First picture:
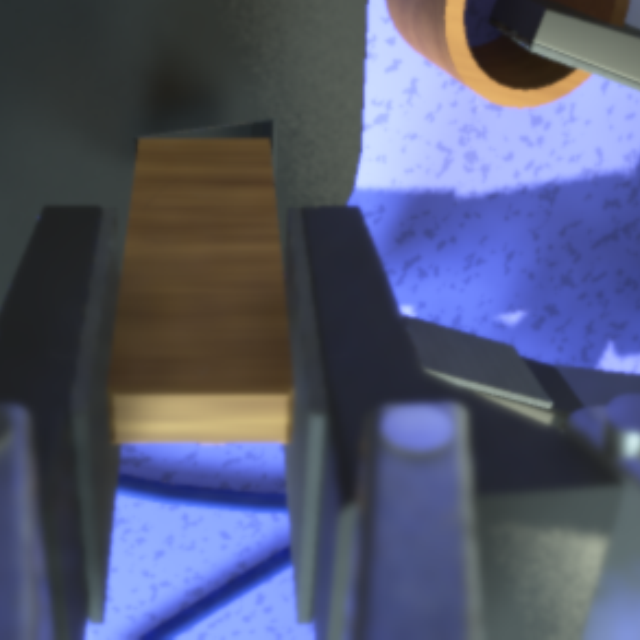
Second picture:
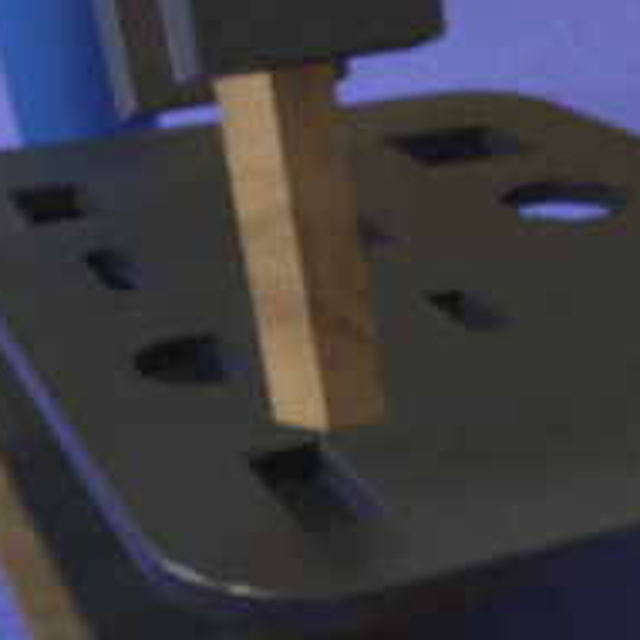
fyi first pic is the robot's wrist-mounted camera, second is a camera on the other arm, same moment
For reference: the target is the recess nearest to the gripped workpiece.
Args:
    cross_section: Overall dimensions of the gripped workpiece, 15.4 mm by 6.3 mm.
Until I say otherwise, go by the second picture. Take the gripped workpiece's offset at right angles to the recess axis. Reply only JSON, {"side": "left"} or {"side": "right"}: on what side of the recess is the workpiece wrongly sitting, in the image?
{"side": "right"}
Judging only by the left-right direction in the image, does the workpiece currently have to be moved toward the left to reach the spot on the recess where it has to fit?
Yes
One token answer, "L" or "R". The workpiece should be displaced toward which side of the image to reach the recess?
L
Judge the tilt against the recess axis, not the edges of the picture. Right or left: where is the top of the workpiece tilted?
left
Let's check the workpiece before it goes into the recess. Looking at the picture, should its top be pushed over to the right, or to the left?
Right
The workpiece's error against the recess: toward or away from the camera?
Away
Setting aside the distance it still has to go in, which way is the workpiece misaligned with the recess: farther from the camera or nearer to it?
Farther
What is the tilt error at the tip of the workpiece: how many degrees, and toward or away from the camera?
17° toward the camera
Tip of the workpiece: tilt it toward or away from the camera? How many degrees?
Away, 17°
